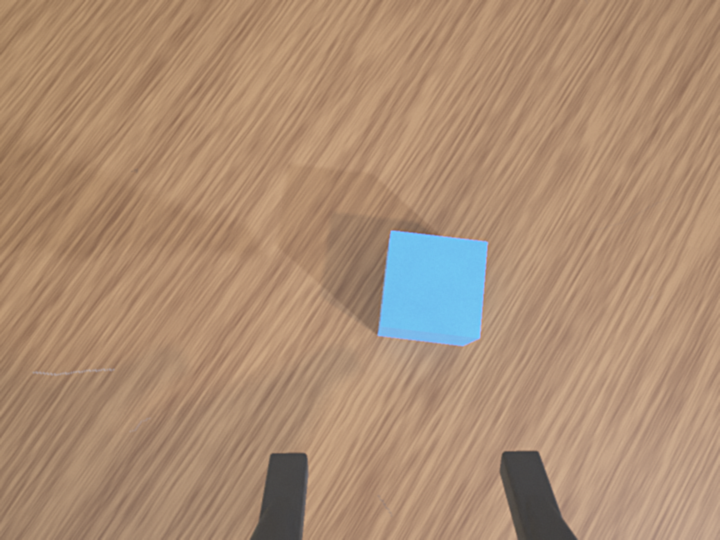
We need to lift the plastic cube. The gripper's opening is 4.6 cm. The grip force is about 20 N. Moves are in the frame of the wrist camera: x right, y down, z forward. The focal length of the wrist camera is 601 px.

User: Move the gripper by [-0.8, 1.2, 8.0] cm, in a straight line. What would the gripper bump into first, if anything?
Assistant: The table

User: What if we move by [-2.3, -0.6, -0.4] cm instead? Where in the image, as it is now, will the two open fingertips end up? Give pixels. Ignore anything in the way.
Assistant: [208, 443] and [405, 441]

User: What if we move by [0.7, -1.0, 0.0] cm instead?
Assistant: [337, 422] and [529, 420]
